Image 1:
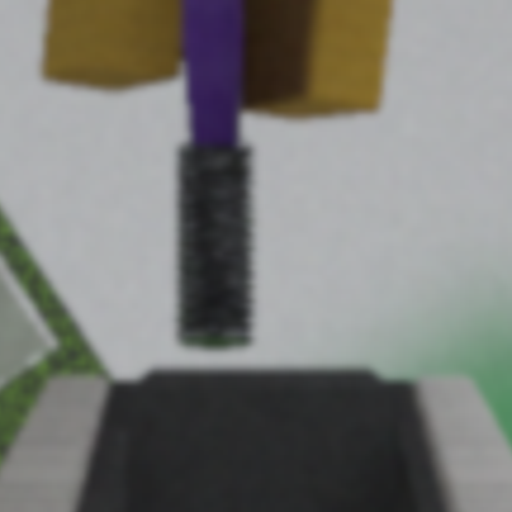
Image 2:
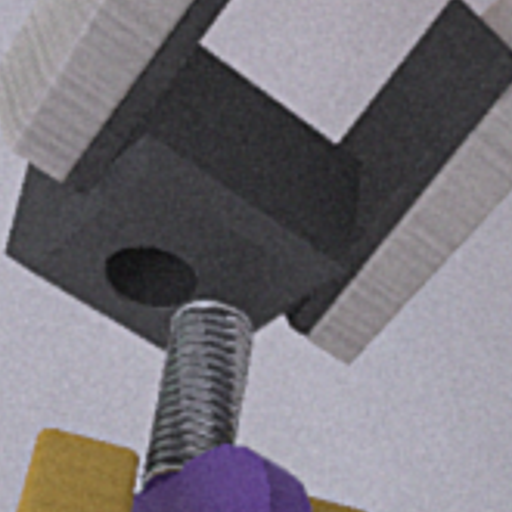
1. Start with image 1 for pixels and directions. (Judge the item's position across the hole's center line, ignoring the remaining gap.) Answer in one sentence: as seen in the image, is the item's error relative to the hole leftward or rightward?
Its error is leftward.
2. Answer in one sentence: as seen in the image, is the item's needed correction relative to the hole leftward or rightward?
Its needed correction is rightward.
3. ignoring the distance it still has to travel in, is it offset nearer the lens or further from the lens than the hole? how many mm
nearer the lens, 3 mm
